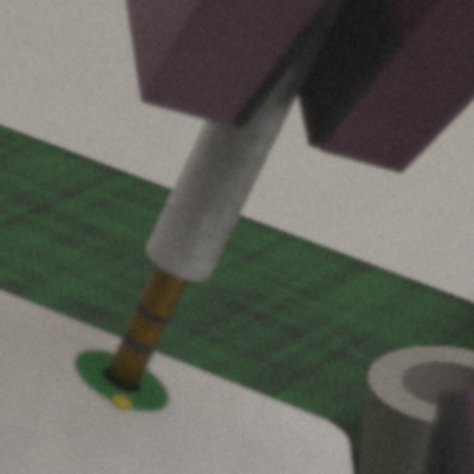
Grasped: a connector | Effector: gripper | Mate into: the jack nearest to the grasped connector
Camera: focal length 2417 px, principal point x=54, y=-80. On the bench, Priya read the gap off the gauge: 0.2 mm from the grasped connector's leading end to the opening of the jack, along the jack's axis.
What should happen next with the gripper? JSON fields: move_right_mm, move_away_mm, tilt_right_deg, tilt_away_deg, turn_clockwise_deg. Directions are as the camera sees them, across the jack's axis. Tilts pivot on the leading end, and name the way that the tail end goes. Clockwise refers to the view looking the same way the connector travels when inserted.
{"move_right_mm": 0.0, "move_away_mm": 0.0, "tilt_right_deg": 0, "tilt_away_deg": 0, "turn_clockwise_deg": 0}
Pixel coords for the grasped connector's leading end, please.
x=122, y=379
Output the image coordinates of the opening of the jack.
x=121, y=380
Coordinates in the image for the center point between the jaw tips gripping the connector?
x=264, y=85
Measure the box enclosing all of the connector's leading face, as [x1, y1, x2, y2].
[110, 371, 133, 386]
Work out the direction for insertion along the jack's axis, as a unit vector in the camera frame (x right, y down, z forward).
[-0.38, 0.87, 0.30]
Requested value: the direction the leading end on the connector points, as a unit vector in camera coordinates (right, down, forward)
[-0.38, 0.87, 0.30]
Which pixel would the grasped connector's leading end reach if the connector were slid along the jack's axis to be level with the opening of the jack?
x=121, y=380
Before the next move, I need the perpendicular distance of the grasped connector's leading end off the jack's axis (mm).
0.0 mm
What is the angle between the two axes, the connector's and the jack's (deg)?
0°
